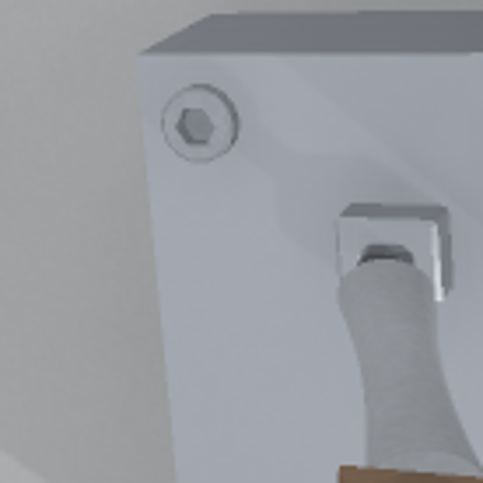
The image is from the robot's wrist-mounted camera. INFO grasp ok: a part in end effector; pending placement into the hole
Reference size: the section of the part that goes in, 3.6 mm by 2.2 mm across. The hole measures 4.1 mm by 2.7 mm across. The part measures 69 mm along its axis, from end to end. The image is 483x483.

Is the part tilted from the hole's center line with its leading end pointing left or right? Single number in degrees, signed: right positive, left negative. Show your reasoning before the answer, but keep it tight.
Leading end at [380, 267]
30 mm back along its center line: [417, 446]
If it were straight, that would be at [240, 439]
The difference has a component of 169.9 px right
At about 16.55 px/mm, that's 169.9 / 16.55 = 10.3 mm
Its tail end leans asin(10.3 / 30) = 20° that way, so its leading end points left
Answer: -20
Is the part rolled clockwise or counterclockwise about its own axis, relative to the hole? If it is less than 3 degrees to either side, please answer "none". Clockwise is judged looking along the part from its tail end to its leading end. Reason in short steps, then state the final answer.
Across its leading end, its midline runs from [357, 265] to [404, 269]
Matched to the hole, that would run from [357, 269] to [404, 265]
So it's rolled about 10° clockwise
Answer: clockwise
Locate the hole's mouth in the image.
[386, 262]
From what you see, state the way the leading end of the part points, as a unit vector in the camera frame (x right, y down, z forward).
[0.02, -0.18, 0.98]
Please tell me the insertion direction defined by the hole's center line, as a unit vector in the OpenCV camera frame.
[0.36, -0.18, 0.92]
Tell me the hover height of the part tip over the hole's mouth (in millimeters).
1.2 mm
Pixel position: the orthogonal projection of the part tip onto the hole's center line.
[382, 267]
